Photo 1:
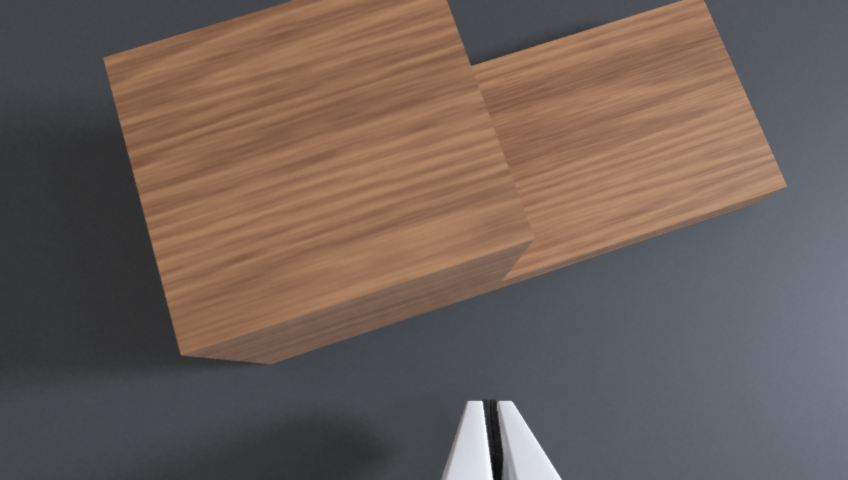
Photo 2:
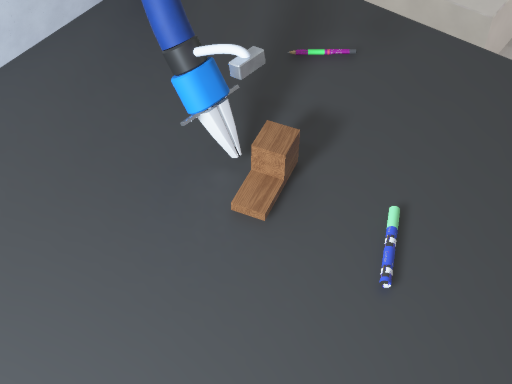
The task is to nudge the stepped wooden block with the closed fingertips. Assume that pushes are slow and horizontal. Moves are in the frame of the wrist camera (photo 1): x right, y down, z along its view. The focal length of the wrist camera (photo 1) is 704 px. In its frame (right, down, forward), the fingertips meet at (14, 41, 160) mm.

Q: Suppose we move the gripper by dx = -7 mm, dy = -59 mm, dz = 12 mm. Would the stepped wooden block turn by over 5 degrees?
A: Yes
